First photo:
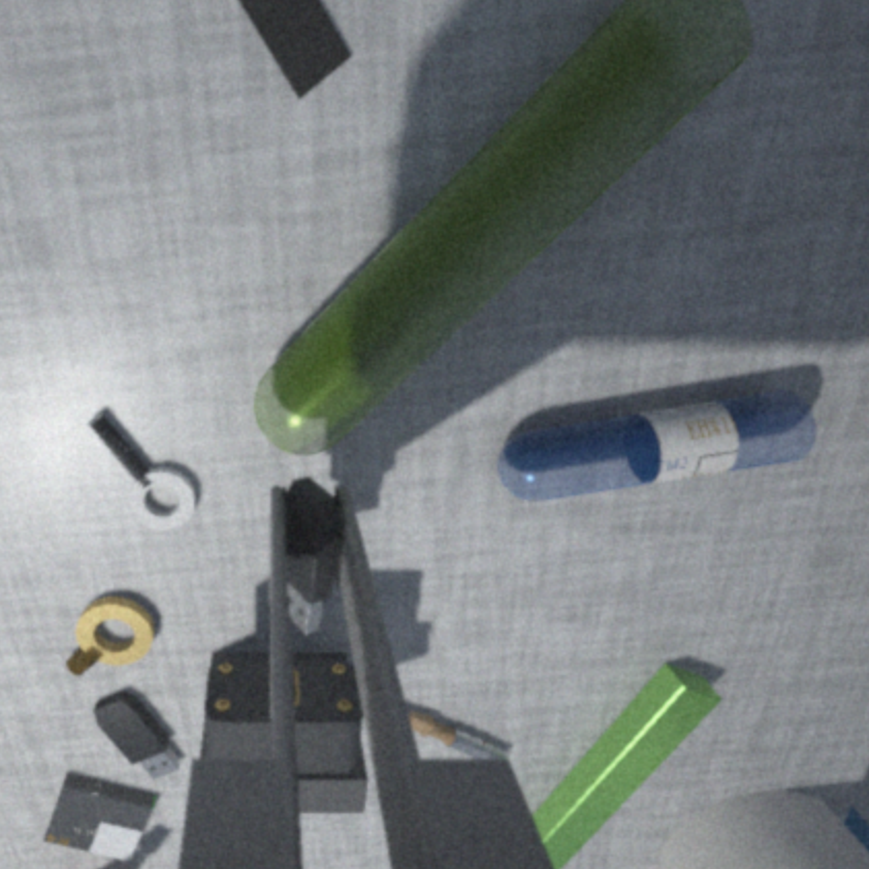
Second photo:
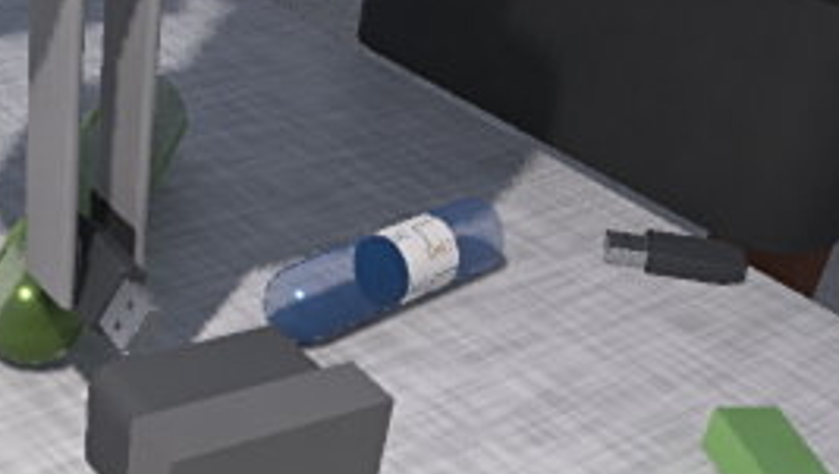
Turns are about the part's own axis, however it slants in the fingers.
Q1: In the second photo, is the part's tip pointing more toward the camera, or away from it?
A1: toward
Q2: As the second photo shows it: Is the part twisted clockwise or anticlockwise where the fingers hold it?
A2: clockwise
